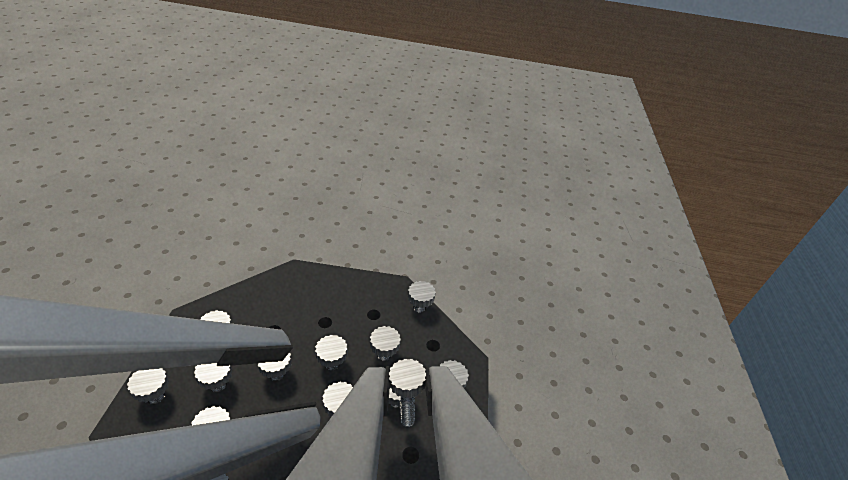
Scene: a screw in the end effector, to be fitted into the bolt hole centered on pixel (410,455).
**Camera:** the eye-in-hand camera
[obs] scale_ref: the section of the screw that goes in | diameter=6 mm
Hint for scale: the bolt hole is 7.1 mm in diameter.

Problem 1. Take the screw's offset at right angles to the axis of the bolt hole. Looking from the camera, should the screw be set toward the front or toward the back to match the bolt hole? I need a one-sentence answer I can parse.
It should be set toward the front.
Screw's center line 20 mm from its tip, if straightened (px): [411, 396]
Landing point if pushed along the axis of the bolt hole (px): [406, 429]
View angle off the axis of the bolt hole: 24.1°
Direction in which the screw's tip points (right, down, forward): [-0.02, 0.79, 0.62]
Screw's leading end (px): [407, 420]
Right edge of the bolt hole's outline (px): [419, 456]

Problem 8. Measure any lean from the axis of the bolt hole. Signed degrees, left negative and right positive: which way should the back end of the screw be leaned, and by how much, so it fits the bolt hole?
+5.2°
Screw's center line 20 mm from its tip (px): [407, 392]
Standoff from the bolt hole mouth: 8 mm
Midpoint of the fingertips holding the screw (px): [407, 376]

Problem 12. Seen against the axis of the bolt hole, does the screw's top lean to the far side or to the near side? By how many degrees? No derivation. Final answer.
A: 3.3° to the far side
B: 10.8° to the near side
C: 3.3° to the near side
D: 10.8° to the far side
A

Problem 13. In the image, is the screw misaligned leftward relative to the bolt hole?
Yes

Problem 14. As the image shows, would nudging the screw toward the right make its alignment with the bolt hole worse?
No
